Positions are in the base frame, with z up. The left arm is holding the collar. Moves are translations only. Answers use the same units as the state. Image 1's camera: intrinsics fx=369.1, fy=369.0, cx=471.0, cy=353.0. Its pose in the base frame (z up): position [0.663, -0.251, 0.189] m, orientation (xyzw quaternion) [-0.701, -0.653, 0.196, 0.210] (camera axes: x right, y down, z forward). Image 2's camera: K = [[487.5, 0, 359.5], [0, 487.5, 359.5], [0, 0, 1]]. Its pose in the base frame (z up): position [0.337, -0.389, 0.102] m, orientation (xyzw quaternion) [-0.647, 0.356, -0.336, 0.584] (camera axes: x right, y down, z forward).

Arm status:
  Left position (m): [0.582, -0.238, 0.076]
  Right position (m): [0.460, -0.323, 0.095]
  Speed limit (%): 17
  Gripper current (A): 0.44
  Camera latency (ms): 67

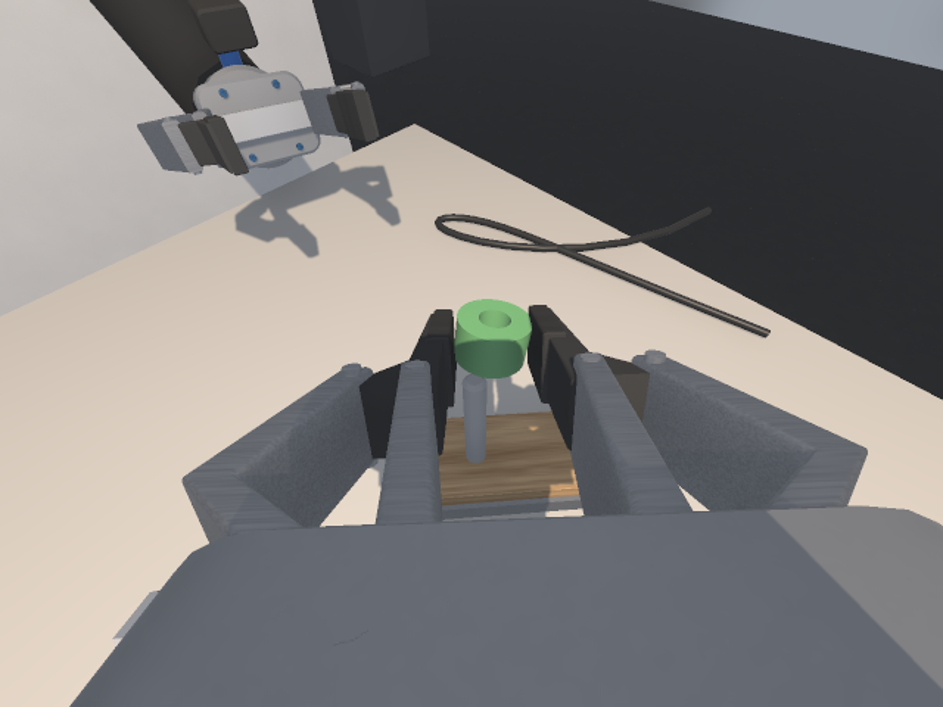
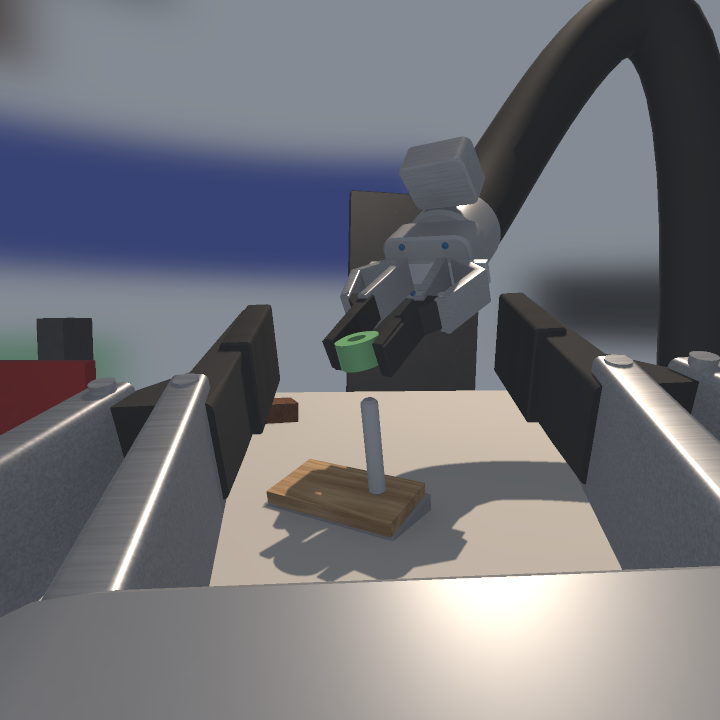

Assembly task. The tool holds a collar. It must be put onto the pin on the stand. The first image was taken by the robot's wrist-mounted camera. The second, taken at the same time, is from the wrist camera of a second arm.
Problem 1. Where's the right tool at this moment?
[0.460, -0.323, 0.095]
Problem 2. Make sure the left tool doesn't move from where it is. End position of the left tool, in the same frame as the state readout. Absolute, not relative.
[0.582, -0.238, 0.076]
